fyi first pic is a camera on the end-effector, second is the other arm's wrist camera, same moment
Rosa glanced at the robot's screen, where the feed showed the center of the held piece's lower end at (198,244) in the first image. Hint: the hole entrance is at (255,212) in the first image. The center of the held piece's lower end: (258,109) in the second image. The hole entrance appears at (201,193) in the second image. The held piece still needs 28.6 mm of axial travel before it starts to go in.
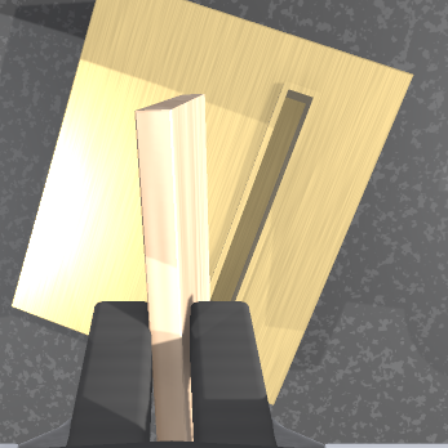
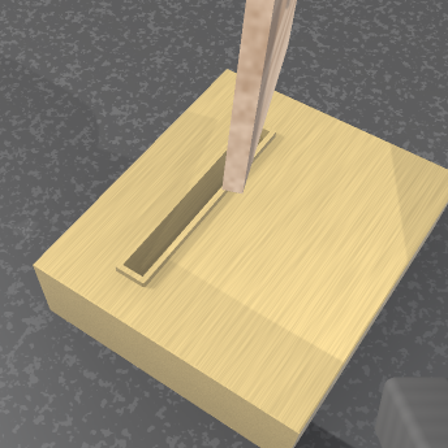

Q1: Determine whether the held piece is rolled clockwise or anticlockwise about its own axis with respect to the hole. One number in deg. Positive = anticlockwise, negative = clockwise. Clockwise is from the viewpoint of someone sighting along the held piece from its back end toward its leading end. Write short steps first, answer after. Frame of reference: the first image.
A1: Across its leading end, its midline runs from (188,244) to (208,244)
Matched to the hole, that would run from (188,240) to (208,247)
So it's rolled about 20° anticlockwise
Final answer: 20
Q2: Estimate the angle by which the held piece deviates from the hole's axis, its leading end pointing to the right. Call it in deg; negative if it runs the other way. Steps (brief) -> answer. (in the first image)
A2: Leading end at (198,244)
30 mm back along its center line: (178,305)
If it were straight, that would be at (180,278)
The difference has a component of 1.9 px to the left
At about 6.6 px/mm, that's 1.9 / 6.6 = 0.3 mm
Its back end leans asin(0.3 / 30) = 1° that way, so its leading end points to the right
Final answer: 1
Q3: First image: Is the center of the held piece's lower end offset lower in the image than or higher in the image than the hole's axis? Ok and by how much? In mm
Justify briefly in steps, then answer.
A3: Leading end at (198,244), hole at (255,212)
Gap along the axis ≈ 28.6 mm
Pushed straight in, it lands at (208,225)
Its miss has a component of 13.7 px toward the bottom of the picture
Scale that way ≈ 3.9 px/mm
Offset = 13.7 / 3.9 = 3.5 mm
Final answer: Lower, 3.5 mm
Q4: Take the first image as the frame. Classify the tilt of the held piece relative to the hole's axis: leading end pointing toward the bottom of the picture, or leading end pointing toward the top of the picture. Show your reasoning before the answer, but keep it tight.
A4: Leading end at (198,244)
30 mm back along its center line: (178,305)
If it were straight, that would be at (180,278)
The difference has a component of 27.4 px toward the bottom of the picture
At about 6.41 px/mm, that's 27.4 / 6.41 = 4.3 mm
Its back end leans asin(4.3 / 30) = 8° that way, so its leading end points toward the top of the picture
Final answer: Up
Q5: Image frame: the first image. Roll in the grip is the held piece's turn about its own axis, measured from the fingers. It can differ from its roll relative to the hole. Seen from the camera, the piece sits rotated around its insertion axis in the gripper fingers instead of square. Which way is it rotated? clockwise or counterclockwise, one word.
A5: counterclockwise
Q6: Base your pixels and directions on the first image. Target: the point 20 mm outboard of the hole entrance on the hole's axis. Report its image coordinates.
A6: (257,222)
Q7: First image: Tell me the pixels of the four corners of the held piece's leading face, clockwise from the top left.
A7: (182,94), (204,93), (211,370), (193,369)
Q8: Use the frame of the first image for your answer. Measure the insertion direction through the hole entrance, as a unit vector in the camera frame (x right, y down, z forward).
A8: [0.14, -0.19, 0.97]
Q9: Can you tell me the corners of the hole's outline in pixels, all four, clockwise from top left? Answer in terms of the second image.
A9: (251,122), (269,131), (142,276), (122,264)
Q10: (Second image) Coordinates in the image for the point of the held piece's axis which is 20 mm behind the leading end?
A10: (273,22)
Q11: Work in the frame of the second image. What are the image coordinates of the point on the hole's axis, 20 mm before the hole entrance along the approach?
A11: (203,138)
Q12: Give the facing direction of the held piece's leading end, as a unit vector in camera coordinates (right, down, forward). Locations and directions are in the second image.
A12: [-0.04, 0.59, 0.81]
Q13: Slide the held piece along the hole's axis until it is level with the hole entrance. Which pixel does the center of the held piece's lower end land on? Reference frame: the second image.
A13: (247,193)
